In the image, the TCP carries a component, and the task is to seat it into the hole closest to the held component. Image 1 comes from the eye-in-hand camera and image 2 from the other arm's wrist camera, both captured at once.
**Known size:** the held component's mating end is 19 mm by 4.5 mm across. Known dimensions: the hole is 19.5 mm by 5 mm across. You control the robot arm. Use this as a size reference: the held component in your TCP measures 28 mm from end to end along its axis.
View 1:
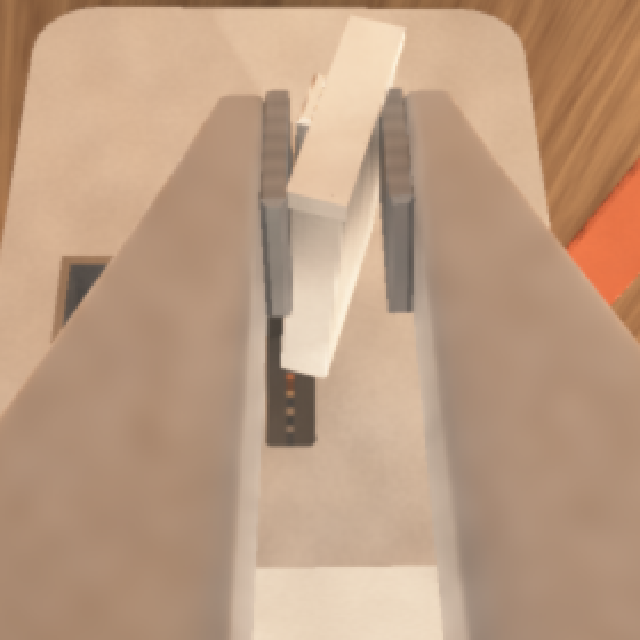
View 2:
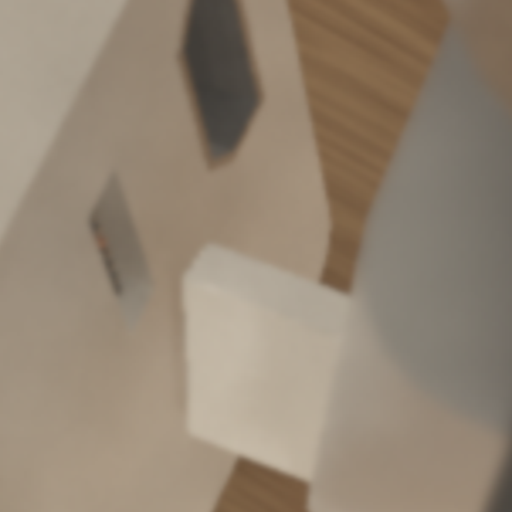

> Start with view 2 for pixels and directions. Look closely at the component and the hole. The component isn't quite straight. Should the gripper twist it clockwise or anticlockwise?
anticlockwise

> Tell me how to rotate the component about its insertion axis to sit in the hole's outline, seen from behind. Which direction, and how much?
Counterclockwise, 16 degrees

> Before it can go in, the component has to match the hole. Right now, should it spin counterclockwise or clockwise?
counterclockwise

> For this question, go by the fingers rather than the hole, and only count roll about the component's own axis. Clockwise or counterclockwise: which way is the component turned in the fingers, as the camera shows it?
clockwise

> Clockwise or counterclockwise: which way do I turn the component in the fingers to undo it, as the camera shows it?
counterclockwise

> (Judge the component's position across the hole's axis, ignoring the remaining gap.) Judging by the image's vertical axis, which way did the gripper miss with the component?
Down

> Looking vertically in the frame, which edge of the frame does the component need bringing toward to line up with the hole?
The top edge

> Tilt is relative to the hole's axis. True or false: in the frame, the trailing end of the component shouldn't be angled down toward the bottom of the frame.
True

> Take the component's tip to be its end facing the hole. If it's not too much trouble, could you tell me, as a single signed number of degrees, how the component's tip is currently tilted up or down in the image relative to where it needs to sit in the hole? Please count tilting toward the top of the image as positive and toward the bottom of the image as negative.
+2°

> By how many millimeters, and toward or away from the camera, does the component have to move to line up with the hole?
1.1 mm toward the camera.
